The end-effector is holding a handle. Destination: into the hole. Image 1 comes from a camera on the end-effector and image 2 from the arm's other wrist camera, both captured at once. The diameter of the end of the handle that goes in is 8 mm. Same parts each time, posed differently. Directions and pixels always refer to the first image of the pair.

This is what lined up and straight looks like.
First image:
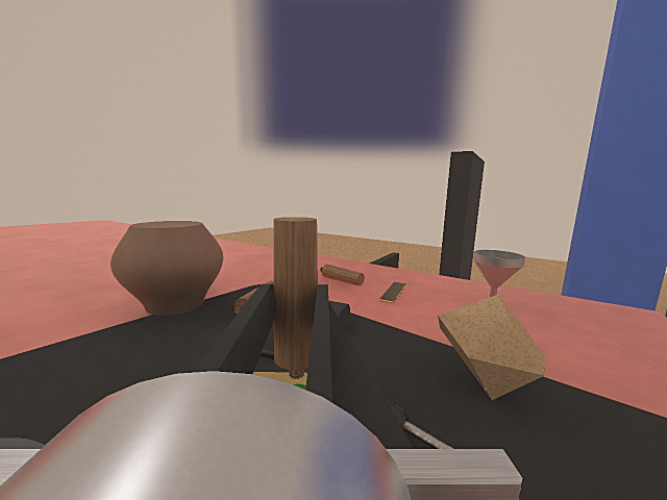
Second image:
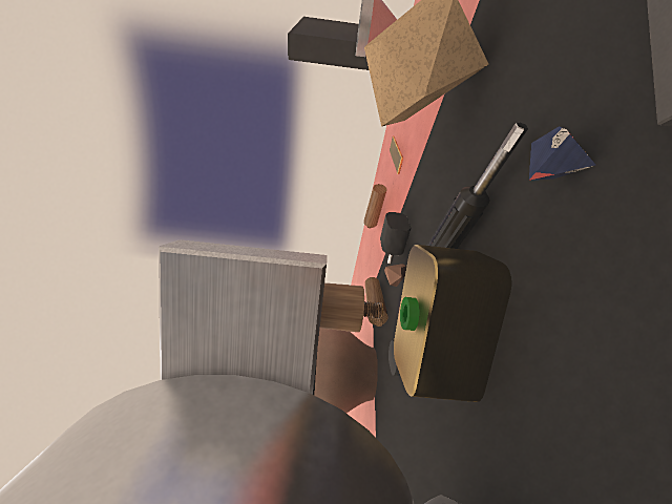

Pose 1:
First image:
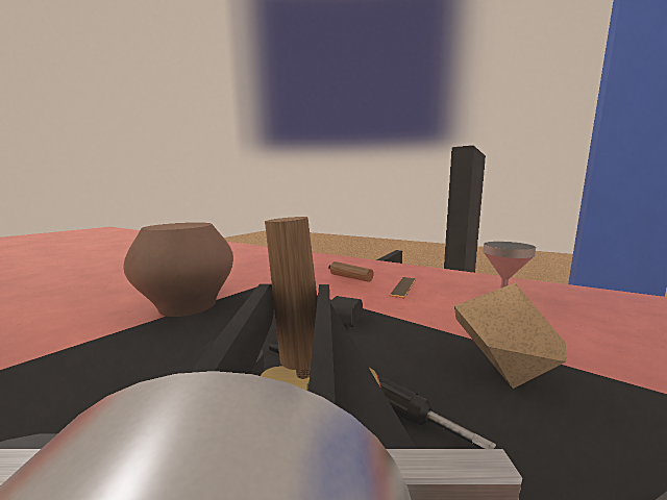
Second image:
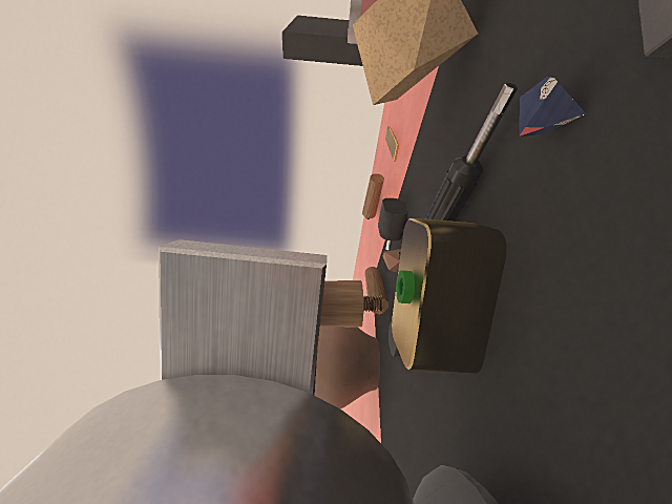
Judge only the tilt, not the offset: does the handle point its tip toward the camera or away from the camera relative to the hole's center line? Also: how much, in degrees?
0 degrees
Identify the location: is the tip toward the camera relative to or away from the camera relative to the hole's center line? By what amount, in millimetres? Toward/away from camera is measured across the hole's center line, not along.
Toward, 1 mm
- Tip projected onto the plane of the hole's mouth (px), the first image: [304, 388]
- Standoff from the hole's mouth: 8 mm
